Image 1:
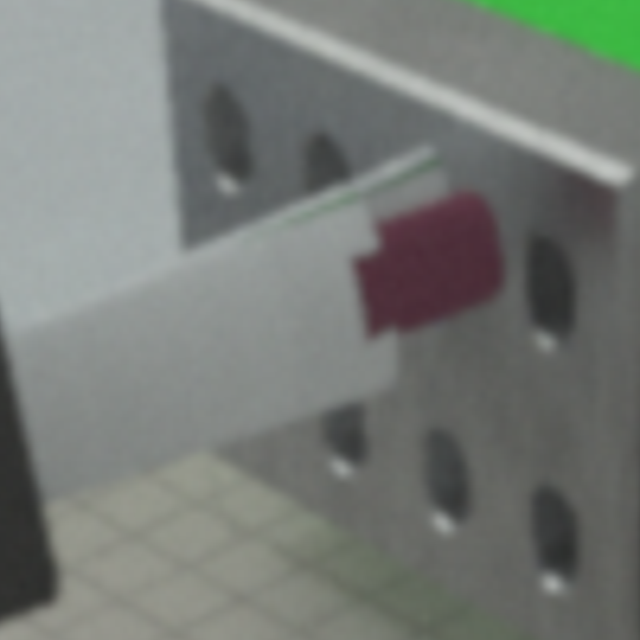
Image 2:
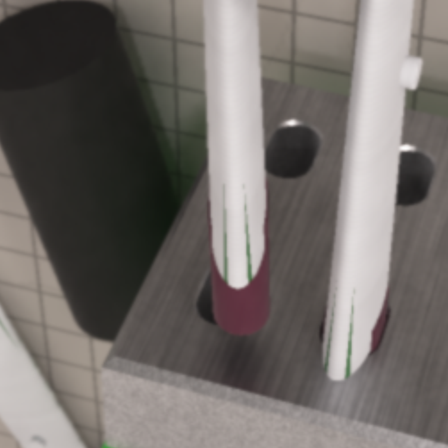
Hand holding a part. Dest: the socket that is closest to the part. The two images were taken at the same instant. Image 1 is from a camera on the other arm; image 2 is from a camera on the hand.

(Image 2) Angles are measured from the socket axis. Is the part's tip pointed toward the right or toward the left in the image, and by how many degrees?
Toward the right, 2°

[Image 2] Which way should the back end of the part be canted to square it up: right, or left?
It should be canted right.

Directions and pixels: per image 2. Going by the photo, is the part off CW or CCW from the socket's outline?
It's off 17° CCW.

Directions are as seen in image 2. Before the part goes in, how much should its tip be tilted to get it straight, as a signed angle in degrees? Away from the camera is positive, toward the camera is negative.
-3°

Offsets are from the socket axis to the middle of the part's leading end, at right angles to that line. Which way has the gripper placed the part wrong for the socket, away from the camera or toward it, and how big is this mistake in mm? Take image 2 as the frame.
Toward the camera, 5.4 mm.

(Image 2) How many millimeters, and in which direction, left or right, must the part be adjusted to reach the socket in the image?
1.3 mm, left
